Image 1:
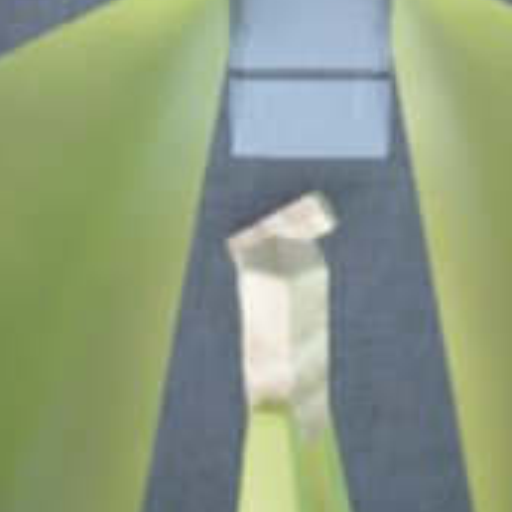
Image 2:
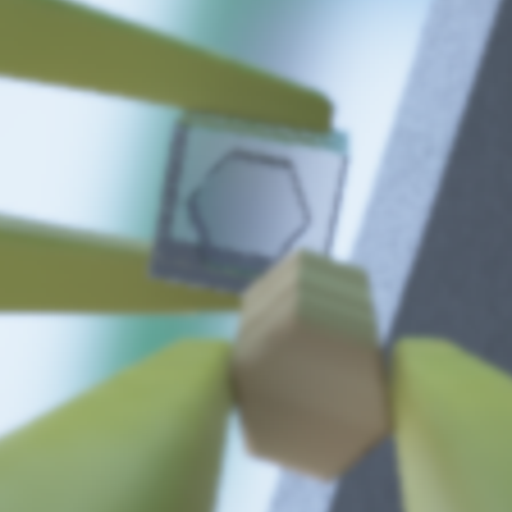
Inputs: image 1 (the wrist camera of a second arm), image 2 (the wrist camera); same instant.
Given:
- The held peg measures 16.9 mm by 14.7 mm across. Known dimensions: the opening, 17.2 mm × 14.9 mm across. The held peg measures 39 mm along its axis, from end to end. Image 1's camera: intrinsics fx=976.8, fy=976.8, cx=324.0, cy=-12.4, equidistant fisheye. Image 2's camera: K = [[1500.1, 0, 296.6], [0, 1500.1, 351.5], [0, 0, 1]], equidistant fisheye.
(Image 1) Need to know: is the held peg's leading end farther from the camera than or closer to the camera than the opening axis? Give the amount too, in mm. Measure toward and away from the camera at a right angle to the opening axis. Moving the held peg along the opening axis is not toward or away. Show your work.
Tip at (281, 255), opening at (309, 125)
Gap along the axis ≈ 28.9 mm
Pushed straight in, it lands at (280, 101)
Its miss has a component of 24.7 px farther from the camera
Scale that way ≈ 2.31 px/mm
Offset = 24.7 / 2.31 = 10.7 mm
Answer: farther, 10.7 mm
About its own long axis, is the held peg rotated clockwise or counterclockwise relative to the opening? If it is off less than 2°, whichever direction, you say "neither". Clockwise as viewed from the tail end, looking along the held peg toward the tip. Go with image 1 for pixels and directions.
clockwise
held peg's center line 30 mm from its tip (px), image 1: (286, 389)
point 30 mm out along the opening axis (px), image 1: (308, 292)
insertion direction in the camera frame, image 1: [0.01, -0.97, -0.24]
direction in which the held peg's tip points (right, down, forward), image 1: [-0.01, -0.97, -0.26]
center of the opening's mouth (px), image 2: (247, 216)
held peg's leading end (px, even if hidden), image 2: (313, 313)
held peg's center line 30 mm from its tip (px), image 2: (312, 378)
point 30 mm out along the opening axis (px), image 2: (232, 259)
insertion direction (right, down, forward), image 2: [0.03, -0.26, 0.97]
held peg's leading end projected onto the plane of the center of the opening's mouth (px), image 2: (317, 265)
